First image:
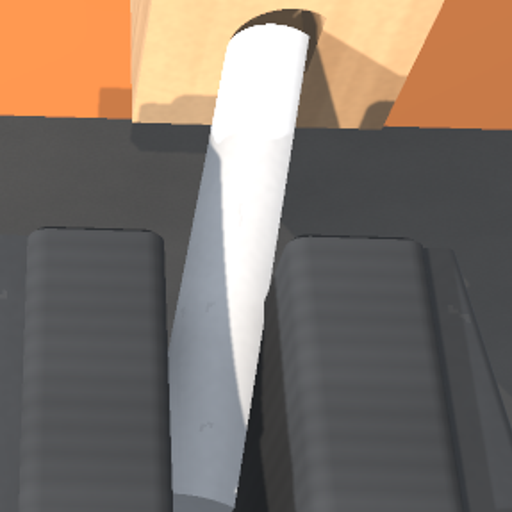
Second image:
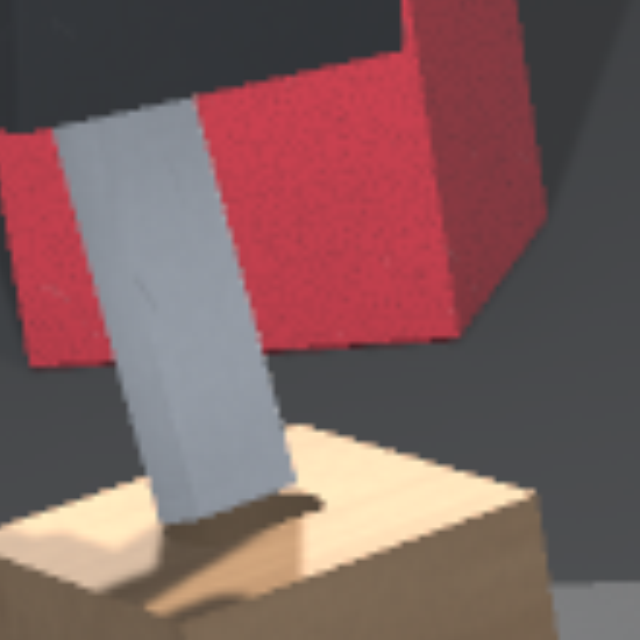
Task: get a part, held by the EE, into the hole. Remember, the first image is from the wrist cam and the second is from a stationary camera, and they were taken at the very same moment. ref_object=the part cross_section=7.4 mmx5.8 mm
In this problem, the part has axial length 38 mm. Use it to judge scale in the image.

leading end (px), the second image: [228, 501]
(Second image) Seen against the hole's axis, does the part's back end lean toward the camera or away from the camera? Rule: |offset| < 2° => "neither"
away
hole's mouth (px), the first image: [282, 45]
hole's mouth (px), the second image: [244, 517]
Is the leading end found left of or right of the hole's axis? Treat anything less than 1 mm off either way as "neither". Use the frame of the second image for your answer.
neither
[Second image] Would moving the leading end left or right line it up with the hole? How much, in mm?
0.7 mm right
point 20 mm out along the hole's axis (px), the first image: [300, 267]
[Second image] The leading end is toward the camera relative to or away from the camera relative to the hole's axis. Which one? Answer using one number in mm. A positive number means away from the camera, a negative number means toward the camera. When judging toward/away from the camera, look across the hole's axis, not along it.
0.4
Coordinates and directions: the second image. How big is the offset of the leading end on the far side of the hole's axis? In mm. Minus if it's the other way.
0.4
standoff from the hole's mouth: 0.9 mm
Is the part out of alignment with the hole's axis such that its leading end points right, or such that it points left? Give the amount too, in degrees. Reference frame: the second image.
6° right
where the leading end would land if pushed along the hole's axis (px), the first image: [272, 47]
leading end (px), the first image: [273, 56]
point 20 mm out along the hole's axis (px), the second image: [184, 144]
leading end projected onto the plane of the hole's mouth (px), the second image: [230, 517]
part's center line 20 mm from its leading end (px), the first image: [235, 275]
